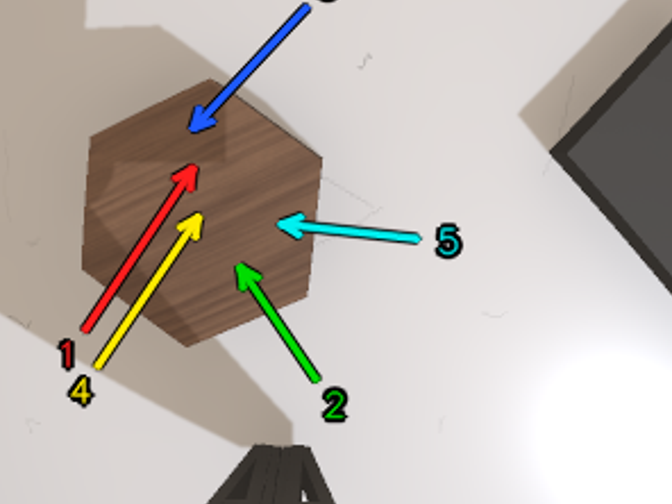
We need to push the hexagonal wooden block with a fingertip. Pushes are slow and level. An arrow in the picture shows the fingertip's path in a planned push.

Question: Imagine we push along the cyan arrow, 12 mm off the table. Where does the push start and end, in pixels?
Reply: From [416, 238] to [282, 224]

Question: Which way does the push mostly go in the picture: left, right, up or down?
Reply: left

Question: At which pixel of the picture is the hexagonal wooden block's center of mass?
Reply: [204, 211]

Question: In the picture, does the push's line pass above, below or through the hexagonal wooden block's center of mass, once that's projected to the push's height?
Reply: Through it

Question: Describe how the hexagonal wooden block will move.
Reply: It slides along with almost no turn.
